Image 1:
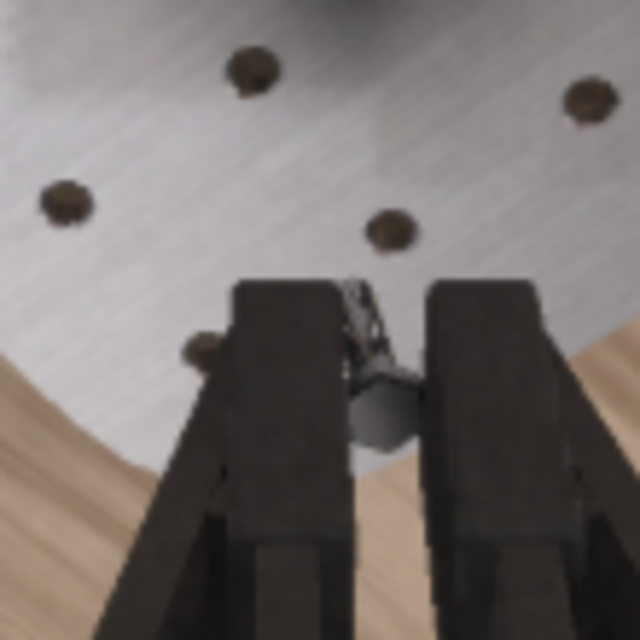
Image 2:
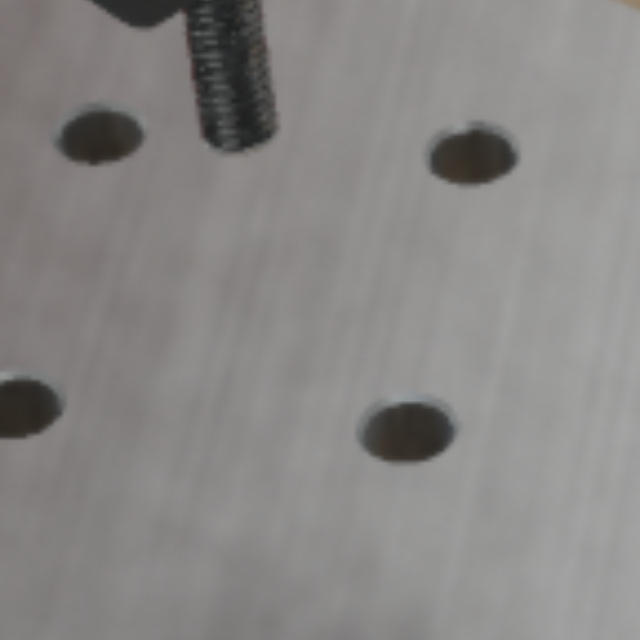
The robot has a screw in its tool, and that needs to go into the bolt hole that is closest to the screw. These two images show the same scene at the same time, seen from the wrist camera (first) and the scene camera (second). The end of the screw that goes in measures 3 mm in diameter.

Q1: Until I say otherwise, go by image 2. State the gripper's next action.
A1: Swing the screw's tail end 9° closer to the camera, pivoting on its tip. Shift the screw 5 mm right and 1 mm closer to the camera. Then push it straight in.
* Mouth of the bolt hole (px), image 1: (392, 234)
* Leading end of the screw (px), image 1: (352, 297)
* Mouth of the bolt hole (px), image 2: (407, 428)
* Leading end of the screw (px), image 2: (240, 135)
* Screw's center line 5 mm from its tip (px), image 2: (223, 20)
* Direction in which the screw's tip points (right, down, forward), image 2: [0.09, 0.85, 0.52]
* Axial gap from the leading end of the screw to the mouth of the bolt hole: 15 mm
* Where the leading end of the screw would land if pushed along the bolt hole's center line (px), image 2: (273, 424)
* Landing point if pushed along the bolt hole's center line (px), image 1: (344, 183)
